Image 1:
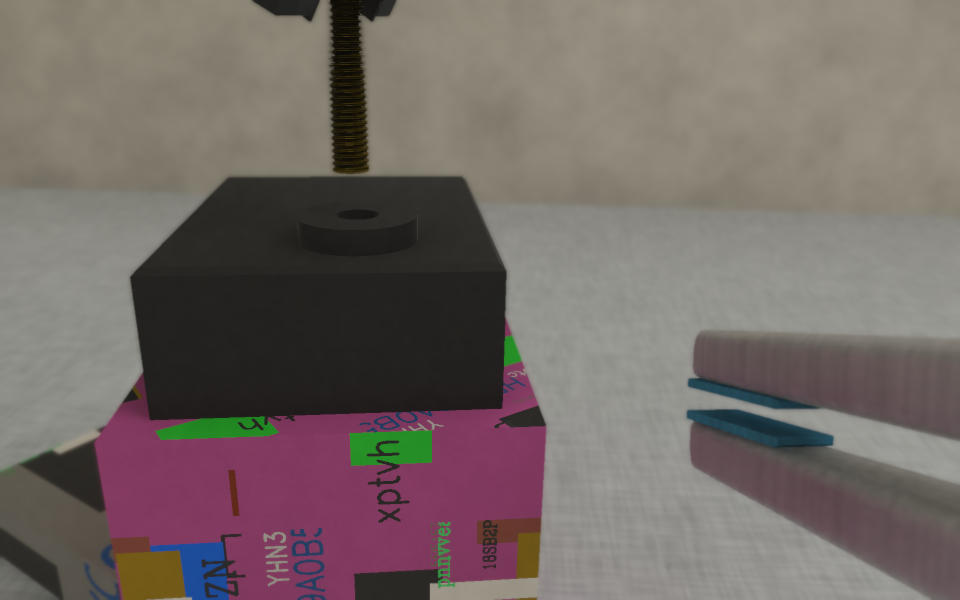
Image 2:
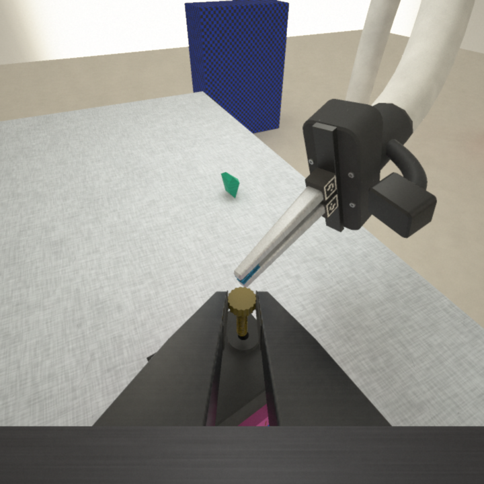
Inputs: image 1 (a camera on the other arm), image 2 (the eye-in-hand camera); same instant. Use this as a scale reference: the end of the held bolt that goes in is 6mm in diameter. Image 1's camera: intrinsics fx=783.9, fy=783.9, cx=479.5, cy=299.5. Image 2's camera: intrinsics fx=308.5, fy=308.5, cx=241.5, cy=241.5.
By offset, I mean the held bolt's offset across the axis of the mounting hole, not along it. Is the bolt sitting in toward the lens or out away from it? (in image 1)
out

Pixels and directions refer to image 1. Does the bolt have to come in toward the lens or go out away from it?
in

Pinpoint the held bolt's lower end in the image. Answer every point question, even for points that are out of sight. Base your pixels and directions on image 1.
(351, 170)

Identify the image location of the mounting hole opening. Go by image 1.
(357, 214)

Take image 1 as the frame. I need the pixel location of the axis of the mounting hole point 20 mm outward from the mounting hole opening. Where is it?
(353, 81)

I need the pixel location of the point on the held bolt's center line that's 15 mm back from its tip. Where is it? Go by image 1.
(347, 70)

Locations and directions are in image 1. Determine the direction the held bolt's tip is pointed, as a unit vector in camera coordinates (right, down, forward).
[-0.02, 0.94, 0.34]

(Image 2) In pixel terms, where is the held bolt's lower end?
(241, 331)

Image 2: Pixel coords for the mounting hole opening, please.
(243, 335)

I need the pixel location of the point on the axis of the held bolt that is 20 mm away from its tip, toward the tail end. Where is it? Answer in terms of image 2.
(241, 310)

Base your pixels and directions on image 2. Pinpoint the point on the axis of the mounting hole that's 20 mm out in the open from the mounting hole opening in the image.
(243, 315)

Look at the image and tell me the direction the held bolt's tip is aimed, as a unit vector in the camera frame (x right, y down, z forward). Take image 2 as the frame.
[0.00, 0.73, 0.68]

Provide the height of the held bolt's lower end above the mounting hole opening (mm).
6.5

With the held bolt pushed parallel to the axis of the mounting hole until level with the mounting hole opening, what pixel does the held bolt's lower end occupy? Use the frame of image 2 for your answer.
(241, 337)

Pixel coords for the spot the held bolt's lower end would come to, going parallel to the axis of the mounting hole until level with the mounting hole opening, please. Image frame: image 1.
(352, 212)

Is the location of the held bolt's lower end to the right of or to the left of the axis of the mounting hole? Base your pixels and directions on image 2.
left
